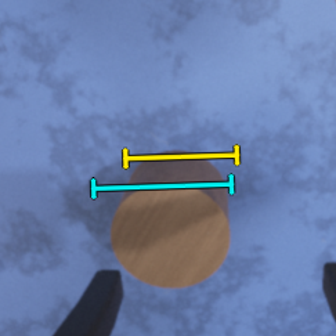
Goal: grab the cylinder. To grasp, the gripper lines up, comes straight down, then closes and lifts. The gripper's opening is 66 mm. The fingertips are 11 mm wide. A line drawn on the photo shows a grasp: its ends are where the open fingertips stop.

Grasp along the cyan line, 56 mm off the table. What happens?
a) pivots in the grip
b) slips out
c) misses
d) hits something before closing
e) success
c
